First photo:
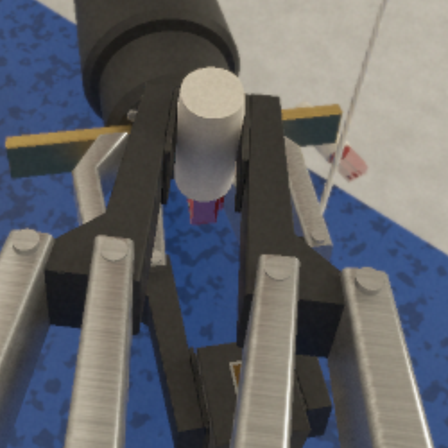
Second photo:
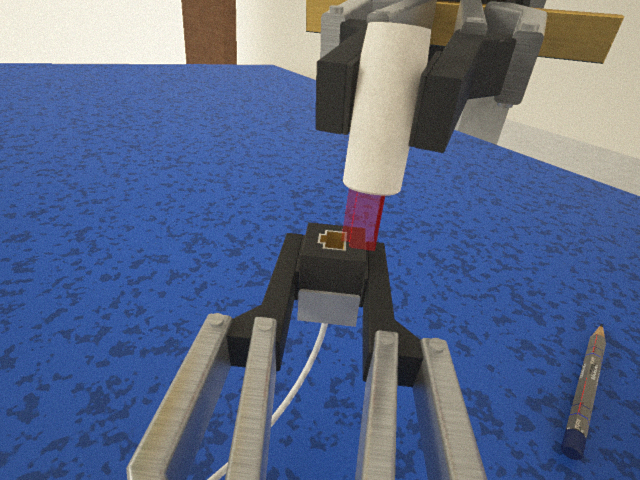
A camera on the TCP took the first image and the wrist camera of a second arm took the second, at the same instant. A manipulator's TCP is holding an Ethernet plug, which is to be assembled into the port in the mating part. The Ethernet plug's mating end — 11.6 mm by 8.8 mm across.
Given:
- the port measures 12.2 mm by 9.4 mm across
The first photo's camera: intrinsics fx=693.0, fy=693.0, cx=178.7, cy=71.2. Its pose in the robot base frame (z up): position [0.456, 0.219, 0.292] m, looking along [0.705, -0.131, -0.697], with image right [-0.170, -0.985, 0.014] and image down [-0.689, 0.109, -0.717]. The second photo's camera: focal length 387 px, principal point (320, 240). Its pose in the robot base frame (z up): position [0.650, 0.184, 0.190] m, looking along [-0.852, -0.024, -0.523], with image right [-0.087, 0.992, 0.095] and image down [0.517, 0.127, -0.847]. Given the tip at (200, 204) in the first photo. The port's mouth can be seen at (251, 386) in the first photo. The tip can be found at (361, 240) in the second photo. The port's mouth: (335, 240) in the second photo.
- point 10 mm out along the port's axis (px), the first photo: (256, 369)
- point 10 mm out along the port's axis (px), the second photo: (337, 217)
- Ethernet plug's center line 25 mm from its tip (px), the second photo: (378, 146)
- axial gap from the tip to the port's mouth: 0.0250 m
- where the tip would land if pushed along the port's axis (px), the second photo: (351, 310)
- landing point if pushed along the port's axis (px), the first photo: (195, 255)
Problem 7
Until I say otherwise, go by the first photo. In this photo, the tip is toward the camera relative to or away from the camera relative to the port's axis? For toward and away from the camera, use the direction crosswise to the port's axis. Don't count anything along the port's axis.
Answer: away
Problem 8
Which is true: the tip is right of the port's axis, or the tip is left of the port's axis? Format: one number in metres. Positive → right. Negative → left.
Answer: -0.0210
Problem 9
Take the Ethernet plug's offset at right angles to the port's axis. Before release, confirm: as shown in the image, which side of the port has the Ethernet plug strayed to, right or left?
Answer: Left
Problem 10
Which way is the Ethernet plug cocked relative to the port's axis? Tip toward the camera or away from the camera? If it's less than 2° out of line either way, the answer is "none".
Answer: away
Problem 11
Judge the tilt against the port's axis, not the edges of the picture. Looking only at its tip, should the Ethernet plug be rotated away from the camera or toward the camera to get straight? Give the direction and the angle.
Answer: Toward the camera, 8.0°
